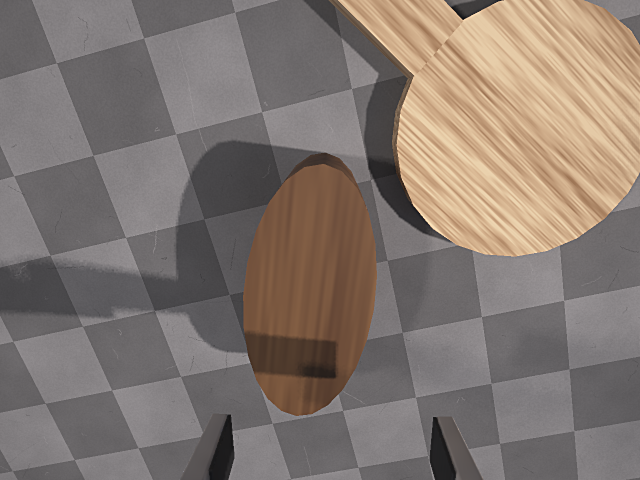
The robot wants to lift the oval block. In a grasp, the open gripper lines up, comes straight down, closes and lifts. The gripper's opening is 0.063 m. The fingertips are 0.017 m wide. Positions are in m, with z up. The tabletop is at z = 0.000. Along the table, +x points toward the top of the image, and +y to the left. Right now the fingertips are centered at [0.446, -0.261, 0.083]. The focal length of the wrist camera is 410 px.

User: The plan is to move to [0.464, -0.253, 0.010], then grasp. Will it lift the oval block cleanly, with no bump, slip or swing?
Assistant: Yes.

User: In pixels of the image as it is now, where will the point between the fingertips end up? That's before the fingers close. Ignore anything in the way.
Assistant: [315, 290]

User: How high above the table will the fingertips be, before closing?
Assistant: 0.010 m
